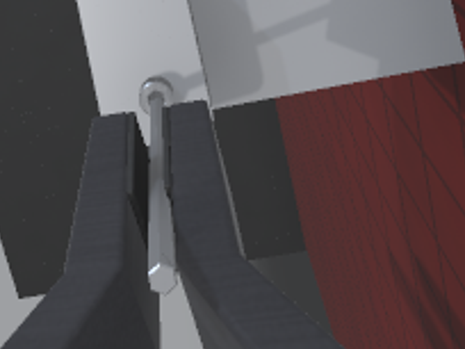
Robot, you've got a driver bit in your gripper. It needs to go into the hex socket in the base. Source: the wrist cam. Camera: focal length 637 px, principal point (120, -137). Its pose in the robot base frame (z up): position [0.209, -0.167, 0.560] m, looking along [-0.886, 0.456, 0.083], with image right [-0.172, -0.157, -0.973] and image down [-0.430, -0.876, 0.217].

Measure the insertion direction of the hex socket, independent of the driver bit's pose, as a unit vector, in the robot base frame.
[-0.92, 0.39, 0.00]

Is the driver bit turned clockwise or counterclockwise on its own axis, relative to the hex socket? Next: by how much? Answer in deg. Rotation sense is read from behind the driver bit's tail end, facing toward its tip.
Unclear from this view: somewhere between 22.0 deg clockwise and 15.0 deg counterclockwise. A closer look or another angle would help.

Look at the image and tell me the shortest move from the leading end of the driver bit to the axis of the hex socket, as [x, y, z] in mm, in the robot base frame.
[0.0, 0.0, 0.6]

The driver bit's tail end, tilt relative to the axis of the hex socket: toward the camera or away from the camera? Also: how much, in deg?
toward, 4.3 deg

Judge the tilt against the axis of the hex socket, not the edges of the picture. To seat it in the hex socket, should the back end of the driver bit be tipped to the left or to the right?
left

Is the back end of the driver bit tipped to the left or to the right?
right

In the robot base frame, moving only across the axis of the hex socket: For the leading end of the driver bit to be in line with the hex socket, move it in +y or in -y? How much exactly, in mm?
0 mm
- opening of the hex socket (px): (156, 99)
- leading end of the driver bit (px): (157, 104)
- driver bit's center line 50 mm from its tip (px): (159, 181)
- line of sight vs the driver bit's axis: 13.5 deg
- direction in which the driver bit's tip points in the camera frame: [0.05, 0.13, 0.99]
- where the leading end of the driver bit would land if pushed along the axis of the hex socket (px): (158, 99)
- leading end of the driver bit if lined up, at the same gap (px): (155, 105)
